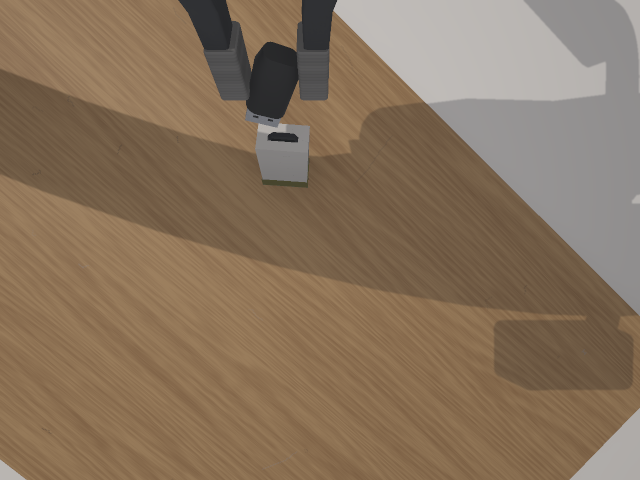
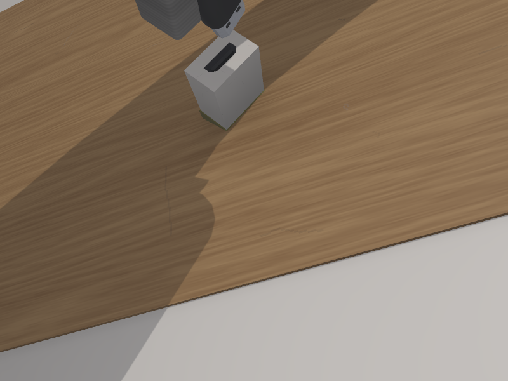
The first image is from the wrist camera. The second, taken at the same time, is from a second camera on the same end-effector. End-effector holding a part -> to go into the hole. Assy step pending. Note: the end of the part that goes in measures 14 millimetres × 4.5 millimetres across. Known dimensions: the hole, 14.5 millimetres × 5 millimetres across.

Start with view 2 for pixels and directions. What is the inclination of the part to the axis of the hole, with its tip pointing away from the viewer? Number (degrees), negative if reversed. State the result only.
10

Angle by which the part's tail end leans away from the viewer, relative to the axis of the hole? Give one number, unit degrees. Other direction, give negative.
-10

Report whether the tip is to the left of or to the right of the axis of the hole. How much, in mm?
6.8 mm right

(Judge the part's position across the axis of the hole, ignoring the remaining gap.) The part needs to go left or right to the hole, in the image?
Left

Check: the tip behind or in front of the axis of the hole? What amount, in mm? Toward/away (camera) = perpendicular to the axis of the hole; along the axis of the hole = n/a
5.4 mm behind

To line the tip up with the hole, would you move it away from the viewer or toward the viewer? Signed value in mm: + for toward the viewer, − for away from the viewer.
5.4

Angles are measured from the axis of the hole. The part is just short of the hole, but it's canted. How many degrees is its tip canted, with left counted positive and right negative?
-15°

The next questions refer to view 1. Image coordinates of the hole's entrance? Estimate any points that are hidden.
(283, 137)

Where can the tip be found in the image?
(261, 120)

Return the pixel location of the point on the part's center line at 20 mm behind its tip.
(271, 88)

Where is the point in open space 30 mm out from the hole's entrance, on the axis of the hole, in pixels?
(278, 87)

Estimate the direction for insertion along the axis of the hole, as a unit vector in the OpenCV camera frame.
[-0.06, 0.31, 0.95]

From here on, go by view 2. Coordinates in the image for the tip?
(232, 20)

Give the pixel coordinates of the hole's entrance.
(221, 58)

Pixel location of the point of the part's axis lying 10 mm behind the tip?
(221, 4)

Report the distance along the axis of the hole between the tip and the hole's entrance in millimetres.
11.1 mm

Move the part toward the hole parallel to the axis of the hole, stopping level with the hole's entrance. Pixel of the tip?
(236, 42)

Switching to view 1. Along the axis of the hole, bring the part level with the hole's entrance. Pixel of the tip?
(264, 136)
